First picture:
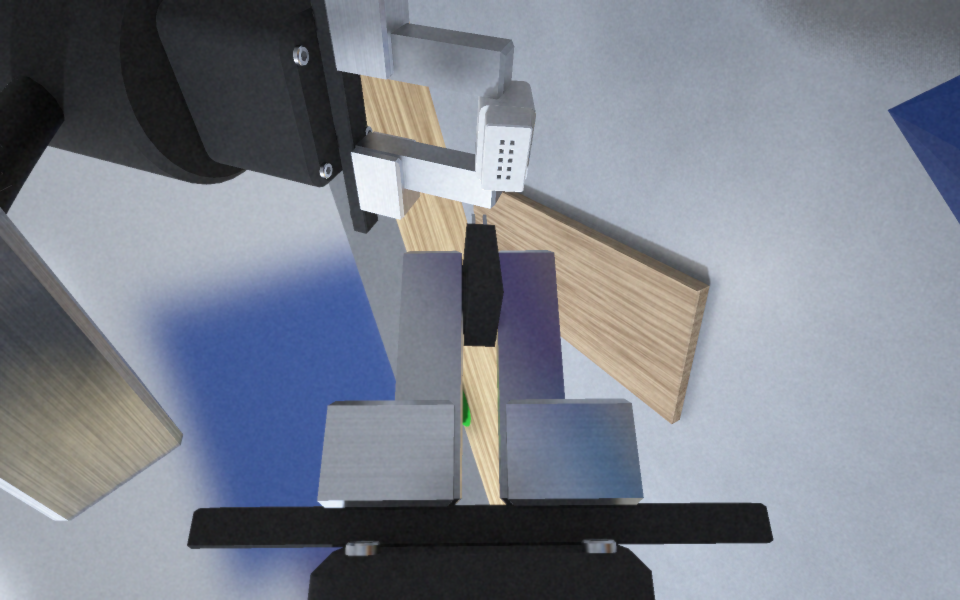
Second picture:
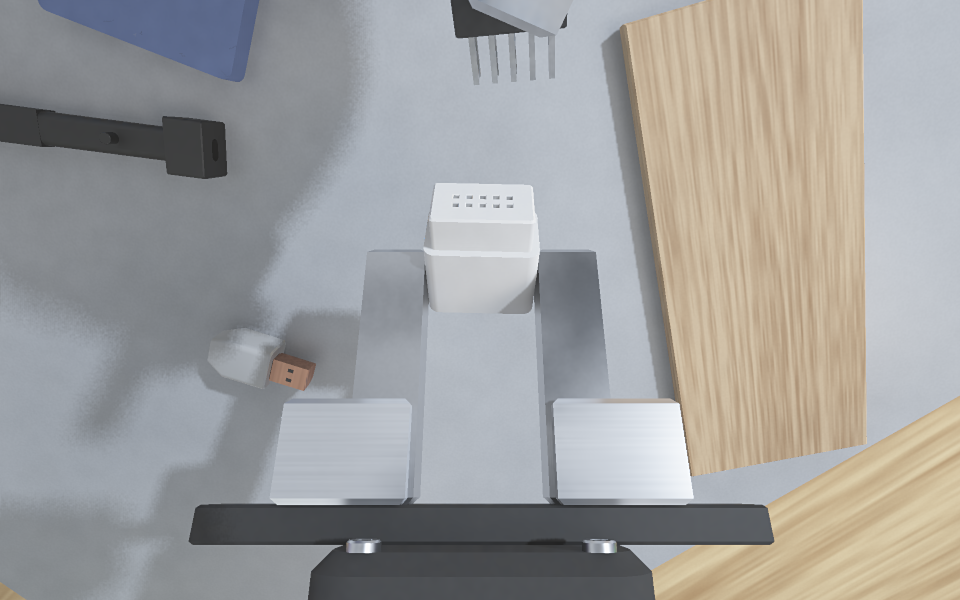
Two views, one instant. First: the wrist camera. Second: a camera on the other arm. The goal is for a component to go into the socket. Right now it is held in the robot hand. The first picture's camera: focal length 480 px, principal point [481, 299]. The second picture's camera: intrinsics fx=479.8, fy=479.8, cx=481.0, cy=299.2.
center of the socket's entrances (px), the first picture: [505, 160]
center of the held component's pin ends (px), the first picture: [476, 234]
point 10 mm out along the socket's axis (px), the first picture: [507, 181]
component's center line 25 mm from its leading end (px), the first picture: [481, 304]
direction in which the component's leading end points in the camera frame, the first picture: [-0.05, -0.64, 0.77]
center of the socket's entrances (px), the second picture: [482, 201]
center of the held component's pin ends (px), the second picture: [514, 76]
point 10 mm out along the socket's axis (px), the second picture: [483, 153]
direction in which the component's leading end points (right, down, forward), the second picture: [0.11, 0.69, 0.72]
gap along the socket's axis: 26.4 mm
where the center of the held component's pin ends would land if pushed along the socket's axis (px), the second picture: [505, 226]
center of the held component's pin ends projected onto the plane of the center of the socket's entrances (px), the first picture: [476, 173]
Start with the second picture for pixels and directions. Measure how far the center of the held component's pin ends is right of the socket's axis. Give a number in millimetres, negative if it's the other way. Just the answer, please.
4.3
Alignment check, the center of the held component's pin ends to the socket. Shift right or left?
left
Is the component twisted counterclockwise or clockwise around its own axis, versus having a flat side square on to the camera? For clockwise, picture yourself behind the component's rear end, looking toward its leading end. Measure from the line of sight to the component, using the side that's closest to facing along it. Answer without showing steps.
clockwise
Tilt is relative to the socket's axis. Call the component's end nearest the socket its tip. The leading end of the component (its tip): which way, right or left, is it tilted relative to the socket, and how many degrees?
Right, 7°
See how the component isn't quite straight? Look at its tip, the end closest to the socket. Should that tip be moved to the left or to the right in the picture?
Left
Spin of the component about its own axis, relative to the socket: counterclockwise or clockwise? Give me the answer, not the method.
clockwise
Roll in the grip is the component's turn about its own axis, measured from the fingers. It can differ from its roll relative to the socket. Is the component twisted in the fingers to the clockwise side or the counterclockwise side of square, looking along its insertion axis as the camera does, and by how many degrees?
the clockwise side, 6 degrees
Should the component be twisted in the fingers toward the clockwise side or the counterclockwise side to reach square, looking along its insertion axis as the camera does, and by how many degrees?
the counterclockwise side, 6 degrees
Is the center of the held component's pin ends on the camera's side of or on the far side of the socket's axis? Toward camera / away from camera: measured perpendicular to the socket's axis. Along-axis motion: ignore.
camera's side
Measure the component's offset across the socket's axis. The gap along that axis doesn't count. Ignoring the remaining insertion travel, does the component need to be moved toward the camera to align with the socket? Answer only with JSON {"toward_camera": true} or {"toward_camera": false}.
{"toward_camera": false}
